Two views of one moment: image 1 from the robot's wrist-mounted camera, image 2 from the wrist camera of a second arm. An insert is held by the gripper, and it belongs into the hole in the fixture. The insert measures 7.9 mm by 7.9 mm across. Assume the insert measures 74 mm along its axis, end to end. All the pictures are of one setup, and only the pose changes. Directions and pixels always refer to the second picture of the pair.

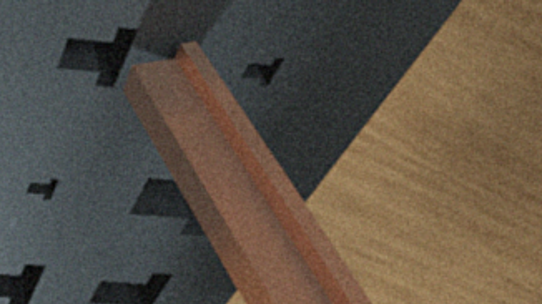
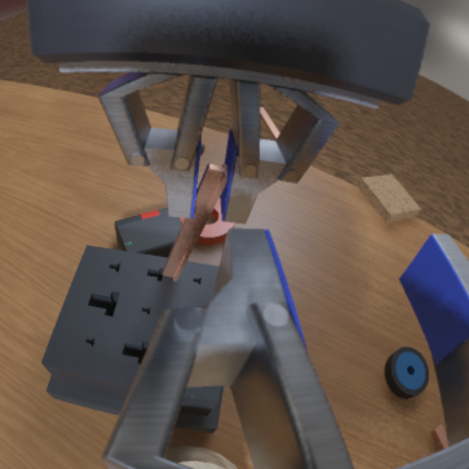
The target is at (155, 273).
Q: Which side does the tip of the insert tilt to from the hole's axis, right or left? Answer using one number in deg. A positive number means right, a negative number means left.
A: -13
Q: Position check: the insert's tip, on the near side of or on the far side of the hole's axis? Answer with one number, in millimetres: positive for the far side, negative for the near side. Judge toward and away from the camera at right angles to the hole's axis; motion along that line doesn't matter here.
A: -1.5
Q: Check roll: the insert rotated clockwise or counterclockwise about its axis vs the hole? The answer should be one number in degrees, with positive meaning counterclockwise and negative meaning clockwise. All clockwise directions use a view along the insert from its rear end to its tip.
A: 5

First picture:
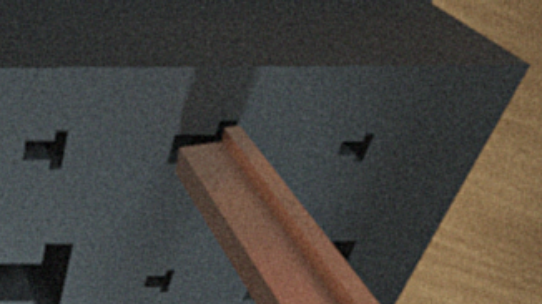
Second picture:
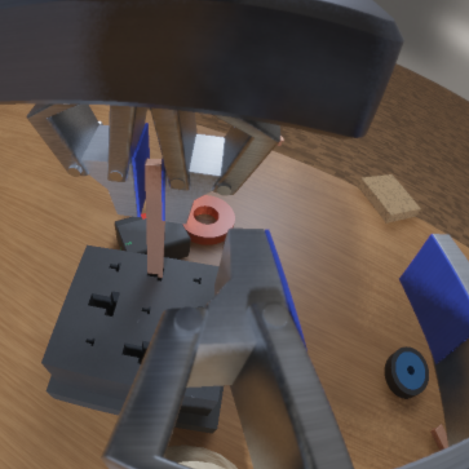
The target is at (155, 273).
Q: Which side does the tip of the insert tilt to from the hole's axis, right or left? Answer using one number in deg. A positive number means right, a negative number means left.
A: -1
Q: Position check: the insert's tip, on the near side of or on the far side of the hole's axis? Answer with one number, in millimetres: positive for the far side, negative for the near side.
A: 0.1
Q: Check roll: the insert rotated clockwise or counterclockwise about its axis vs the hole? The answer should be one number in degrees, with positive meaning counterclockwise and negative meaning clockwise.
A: 8

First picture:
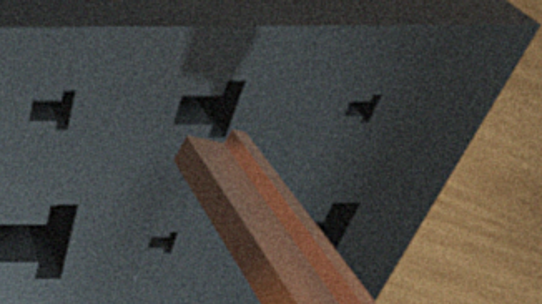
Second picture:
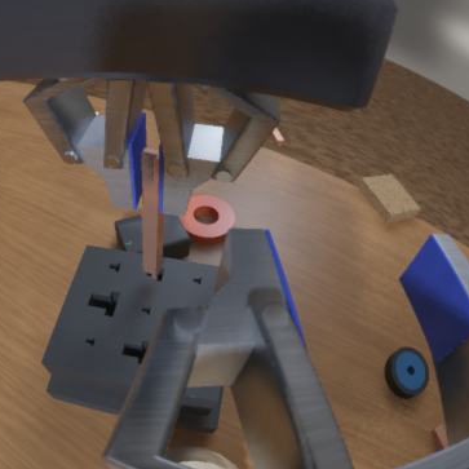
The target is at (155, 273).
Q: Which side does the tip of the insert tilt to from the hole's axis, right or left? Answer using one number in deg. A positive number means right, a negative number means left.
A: -1
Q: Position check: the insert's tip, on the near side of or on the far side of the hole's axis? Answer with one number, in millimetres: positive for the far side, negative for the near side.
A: -2.7
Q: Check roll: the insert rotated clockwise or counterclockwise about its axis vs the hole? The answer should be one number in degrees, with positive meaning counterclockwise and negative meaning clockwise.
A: -12

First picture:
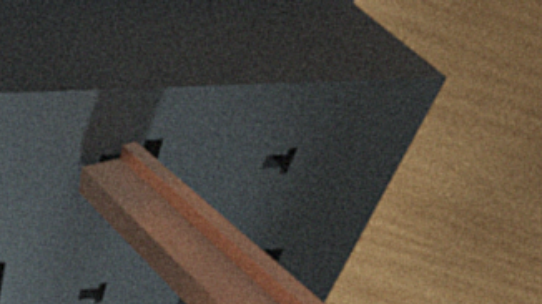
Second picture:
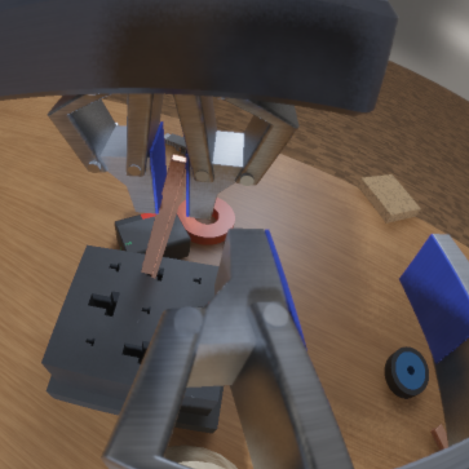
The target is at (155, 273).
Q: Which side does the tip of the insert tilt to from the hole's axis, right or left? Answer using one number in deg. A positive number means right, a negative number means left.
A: -11
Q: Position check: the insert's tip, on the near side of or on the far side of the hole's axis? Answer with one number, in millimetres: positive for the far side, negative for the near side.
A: 0.8
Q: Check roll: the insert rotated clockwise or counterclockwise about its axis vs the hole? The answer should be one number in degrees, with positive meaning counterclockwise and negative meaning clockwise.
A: 5

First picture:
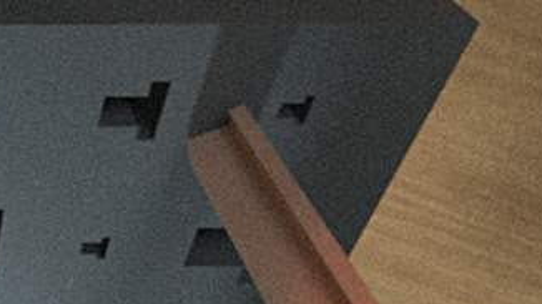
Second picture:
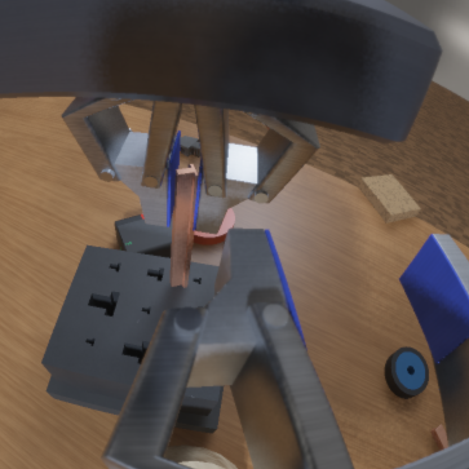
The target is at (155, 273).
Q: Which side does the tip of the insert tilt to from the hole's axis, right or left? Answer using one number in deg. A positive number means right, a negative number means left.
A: 0
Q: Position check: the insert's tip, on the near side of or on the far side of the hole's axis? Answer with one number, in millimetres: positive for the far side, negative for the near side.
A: -5.8
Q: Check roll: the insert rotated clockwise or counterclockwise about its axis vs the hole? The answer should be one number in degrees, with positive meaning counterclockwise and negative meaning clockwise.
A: 26

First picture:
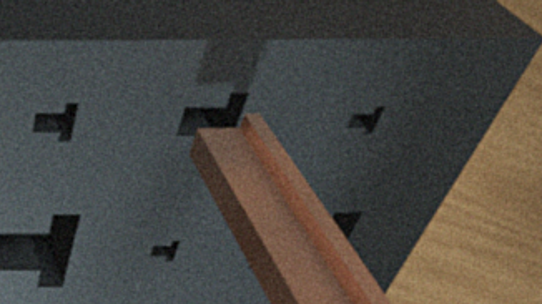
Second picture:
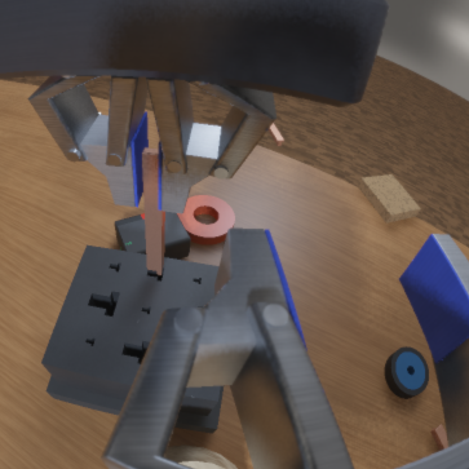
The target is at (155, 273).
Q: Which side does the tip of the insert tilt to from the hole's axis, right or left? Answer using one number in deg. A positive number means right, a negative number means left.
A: 0
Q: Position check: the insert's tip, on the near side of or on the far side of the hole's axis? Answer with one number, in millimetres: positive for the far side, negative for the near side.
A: 0.0
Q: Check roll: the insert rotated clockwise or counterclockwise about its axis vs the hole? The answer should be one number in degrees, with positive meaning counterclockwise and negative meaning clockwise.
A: 0
